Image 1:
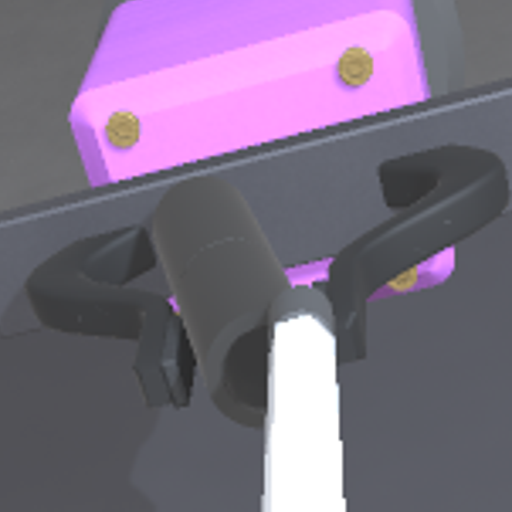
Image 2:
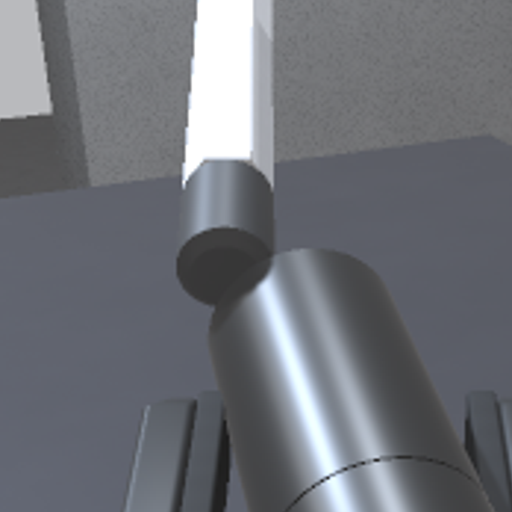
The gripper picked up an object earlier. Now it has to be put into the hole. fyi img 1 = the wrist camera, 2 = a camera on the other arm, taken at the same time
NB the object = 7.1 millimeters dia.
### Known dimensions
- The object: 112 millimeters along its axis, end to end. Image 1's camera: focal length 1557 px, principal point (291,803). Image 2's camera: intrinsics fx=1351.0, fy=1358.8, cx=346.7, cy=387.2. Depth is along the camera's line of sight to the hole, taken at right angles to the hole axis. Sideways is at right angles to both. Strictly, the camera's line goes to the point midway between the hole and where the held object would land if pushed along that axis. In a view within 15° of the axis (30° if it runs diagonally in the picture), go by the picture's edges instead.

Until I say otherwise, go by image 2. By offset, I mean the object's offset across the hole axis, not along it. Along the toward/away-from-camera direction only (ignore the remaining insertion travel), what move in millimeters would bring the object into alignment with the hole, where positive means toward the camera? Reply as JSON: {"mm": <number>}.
{"mm": -6}
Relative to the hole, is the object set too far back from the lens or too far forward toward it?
Too far forward toward the lens, 6 mm.
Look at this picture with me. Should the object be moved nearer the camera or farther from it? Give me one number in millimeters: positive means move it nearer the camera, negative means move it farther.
-6 mm
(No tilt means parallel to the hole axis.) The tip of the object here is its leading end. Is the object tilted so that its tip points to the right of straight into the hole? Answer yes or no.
no
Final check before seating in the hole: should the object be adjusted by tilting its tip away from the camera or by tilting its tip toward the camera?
It should be adjusted by tilting its tip 2.9° toward the camera.
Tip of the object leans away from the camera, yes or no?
Yes
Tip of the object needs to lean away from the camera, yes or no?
No
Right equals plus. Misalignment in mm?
-4 mm
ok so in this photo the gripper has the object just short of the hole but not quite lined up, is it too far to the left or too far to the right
too far to the left
